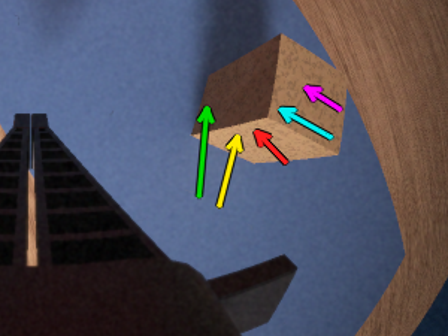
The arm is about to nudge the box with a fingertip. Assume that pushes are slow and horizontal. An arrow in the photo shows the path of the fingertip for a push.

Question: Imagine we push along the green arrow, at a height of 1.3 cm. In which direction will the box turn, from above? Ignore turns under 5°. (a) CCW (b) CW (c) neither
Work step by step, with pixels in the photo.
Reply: The push goes from [199, 195] to [206, 108].
In the photo, it goes mostly up.
The center of mass is at [267, 110]. Projected to the push's height, it's at [242, 117].
The push's line passes left of the center of mass.
Pushing up, left of the center of mass, turns it clockwise.
Answer: b
